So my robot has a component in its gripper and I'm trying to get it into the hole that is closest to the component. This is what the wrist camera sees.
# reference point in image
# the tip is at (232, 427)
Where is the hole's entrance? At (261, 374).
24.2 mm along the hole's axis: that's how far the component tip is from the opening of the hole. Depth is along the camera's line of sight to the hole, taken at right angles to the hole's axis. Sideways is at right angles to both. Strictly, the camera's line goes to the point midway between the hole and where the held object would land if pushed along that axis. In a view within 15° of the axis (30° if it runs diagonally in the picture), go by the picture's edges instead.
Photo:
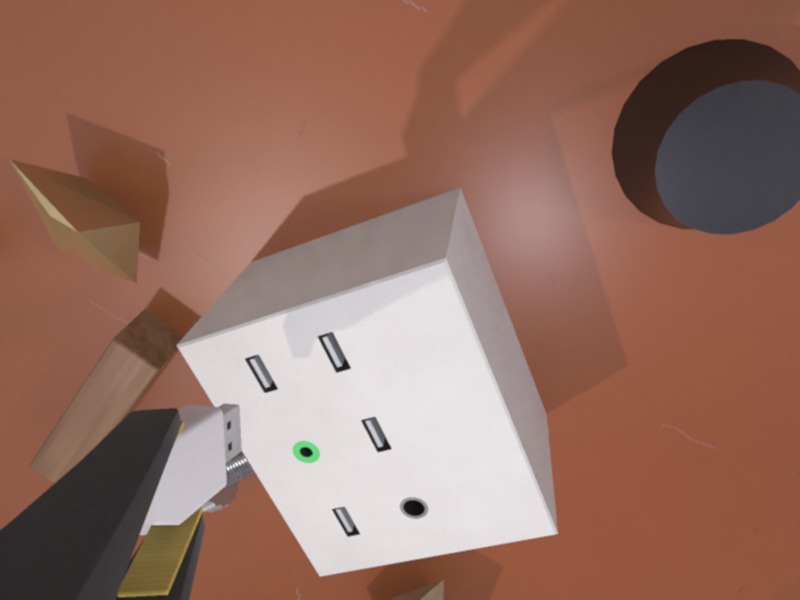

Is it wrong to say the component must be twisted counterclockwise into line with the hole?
No
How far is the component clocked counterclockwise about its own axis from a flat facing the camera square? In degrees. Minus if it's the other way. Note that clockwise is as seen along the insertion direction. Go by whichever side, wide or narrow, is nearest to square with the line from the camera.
-35
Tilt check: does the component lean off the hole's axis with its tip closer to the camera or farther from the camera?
farther
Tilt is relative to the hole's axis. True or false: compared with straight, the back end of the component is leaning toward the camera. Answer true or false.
true
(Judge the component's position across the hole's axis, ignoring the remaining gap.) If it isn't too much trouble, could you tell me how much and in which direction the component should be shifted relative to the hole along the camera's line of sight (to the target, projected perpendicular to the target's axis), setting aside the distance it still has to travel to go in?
1 mm away from the camera
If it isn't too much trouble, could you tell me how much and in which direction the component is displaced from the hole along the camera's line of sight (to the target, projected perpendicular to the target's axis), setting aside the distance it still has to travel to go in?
1 mm toward the camera
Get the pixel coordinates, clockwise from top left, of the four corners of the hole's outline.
(244, 358), (258, 354), (278, 389), (264, 393)
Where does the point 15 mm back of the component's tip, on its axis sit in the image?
(199, 450)
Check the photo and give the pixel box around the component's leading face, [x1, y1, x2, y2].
[223, 402, 242, 451]
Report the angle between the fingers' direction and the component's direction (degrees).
19
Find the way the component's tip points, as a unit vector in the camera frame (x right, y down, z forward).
[0.25, -0.15, 0.96]
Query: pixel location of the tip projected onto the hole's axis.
(228, 428)
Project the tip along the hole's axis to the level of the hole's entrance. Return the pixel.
(265, 373)
